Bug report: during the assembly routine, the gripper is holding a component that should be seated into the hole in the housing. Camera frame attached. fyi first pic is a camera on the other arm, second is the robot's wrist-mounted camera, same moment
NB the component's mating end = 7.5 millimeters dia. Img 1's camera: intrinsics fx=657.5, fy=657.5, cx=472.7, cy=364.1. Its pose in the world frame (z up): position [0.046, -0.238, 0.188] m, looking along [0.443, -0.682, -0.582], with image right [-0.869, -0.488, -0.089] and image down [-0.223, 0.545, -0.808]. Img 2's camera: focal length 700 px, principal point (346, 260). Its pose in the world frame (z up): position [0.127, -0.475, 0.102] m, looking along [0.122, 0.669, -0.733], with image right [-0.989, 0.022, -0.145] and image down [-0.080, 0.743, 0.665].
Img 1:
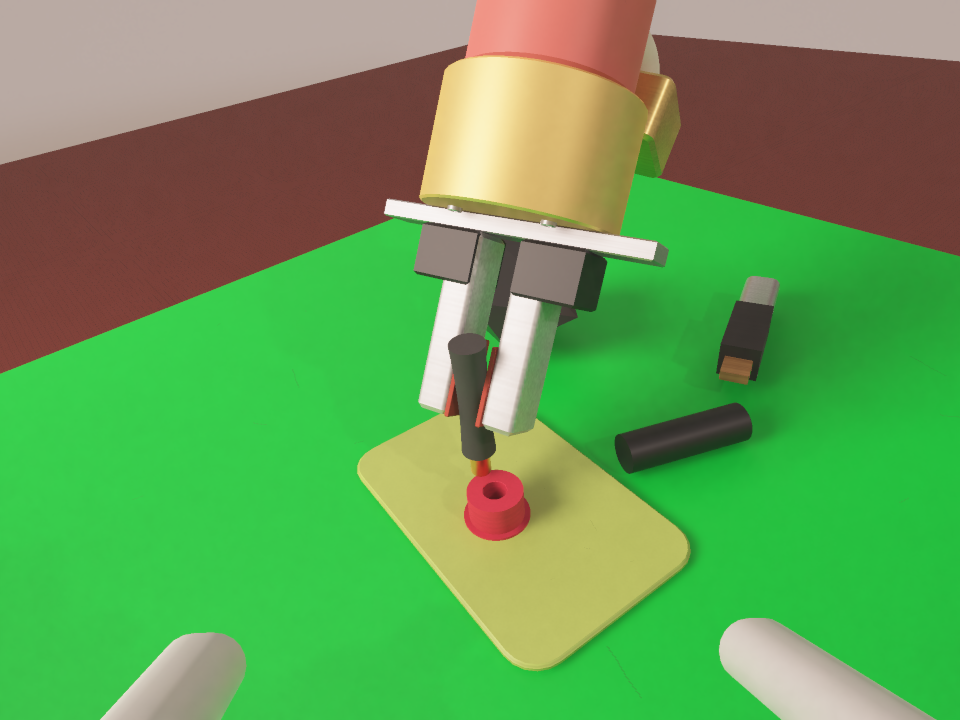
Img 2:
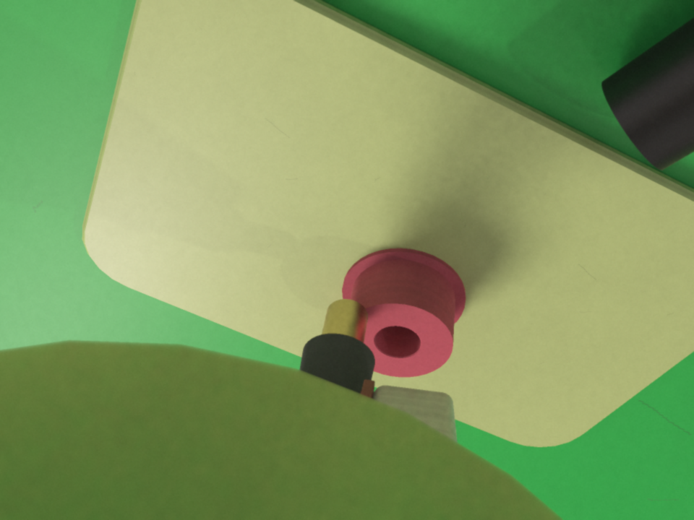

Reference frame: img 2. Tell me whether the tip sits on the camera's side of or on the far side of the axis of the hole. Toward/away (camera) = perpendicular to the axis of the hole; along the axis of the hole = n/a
camera's side
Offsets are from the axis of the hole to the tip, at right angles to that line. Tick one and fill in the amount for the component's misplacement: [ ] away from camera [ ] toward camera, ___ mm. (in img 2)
Toward camera, 6 mm
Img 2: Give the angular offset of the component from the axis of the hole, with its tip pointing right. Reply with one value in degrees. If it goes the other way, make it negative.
0
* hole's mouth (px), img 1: (494, 490)
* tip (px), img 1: (481, 469)
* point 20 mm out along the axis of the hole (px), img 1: (490, 448)
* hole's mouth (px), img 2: (397, 342)
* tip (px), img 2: (347, 313)
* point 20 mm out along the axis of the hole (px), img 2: (386, 433)
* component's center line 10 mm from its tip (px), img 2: (339, 355)
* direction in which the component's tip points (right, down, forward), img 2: [0.14, -0.66, 0.73]
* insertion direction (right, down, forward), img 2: [0.14, -0.66, 0.73]
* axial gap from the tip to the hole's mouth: 0 mm
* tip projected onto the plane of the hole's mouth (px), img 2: (347, 312)
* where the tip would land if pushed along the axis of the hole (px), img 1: (481, 470)
